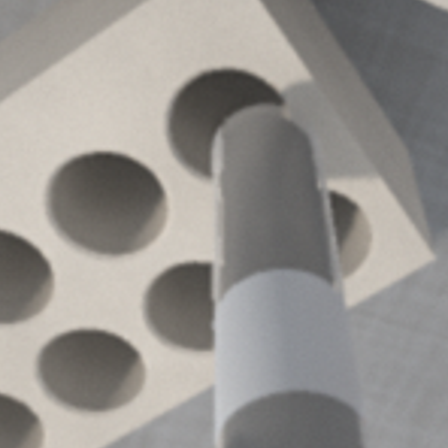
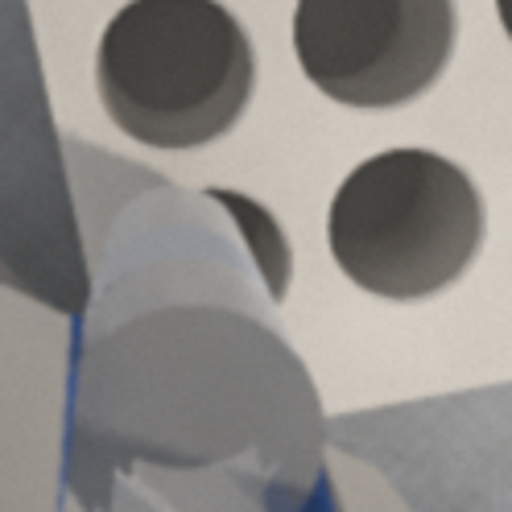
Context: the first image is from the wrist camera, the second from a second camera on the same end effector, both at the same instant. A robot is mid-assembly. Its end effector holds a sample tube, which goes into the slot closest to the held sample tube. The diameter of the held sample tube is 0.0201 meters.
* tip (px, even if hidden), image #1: (266, 151)
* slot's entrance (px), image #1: (231, 129)
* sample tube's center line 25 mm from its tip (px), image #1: (273, 225)
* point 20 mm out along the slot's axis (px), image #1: (228, 176)
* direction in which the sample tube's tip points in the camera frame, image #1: [-0.12, -0.66, 0.74]
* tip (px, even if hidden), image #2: (173, 253)
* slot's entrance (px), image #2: (211, 264)
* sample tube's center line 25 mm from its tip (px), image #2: (176, 279)
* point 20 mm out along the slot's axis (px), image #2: (217, 297)
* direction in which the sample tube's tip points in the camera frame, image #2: [0.01, -0.20, 0.98]
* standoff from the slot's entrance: 7.6 mm
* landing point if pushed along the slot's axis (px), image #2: (172, 242)
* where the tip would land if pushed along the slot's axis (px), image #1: (266, 134)

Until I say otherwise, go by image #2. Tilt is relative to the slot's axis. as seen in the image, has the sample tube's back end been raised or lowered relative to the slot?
it's been raised.

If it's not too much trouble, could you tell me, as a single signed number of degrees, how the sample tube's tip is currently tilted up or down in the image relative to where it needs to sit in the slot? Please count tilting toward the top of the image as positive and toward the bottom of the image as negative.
-5°

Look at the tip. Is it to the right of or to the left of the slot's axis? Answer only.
left

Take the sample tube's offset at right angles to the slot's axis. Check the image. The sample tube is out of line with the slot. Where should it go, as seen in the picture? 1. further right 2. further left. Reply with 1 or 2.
1

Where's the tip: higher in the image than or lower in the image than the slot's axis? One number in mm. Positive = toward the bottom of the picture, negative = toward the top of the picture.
-3.4

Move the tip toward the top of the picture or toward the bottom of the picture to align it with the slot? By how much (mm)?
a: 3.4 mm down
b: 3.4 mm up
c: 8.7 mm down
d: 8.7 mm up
a
